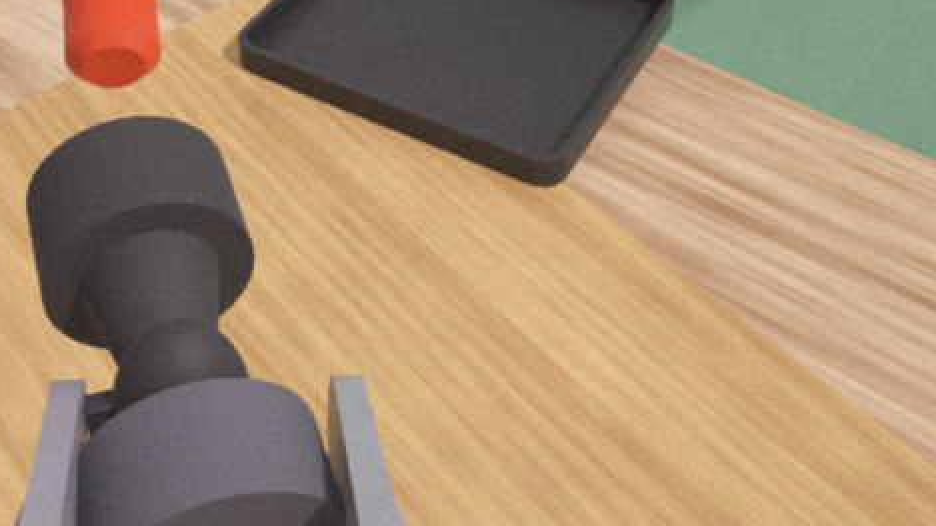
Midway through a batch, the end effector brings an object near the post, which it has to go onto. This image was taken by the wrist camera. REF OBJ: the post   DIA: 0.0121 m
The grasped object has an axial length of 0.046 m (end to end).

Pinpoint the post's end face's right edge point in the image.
[146, 65]
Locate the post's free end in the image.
[113, 68]
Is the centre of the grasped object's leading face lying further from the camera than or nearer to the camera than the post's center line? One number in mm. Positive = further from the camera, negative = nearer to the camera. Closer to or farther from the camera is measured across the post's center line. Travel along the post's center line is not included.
-1.5
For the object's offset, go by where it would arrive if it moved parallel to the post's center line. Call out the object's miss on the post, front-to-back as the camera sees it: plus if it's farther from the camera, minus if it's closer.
-1.5 mm
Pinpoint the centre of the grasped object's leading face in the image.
[126, 189]
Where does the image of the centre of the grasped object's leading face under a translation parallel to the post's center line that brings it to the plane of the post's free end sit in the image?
[117, 59]
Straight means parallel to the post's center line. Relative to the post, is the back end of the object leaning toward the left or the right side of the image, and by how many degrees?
Toward the right side, 8 degrees
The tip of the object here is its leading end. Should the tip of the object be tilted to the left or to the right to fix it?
The tip should be tilted to the right.
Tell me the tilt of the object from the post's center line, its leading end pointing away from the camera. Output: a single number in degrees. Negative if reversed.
9
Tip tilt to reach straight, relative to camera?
9° toward the camera.
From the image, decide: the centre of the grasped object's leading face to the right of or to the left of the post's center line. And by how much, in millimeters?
right, 0.5 mm
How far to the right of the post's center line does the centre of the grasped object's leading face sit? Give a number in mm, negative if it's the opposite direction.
0.5
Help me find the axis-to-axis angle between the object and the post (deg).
12°
